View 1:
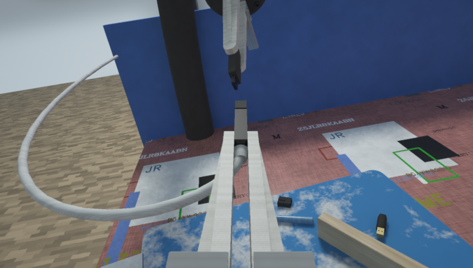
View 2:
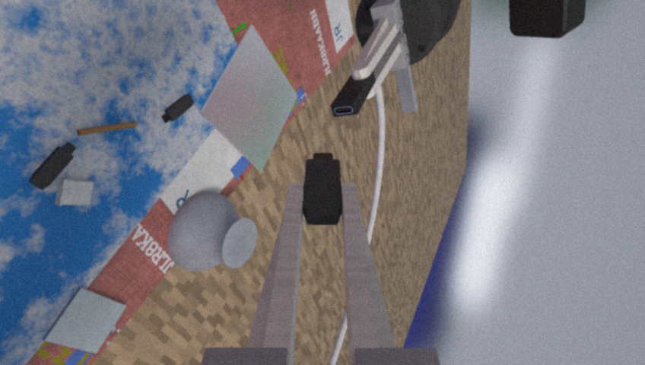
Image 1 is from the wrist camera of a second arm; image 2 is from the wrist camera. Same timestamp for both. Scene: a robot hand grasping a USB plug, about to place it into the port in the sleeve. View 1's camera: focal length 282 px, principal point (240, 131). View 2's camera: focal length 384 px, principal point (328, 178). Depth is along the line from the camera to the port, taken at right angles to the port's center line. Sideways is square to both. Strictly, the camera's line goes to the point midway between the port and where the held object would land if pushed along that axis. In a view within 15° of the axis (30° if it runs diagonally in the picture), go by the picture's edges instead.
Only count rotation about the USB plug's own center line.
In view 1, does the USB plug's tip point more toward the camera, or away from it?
Toward
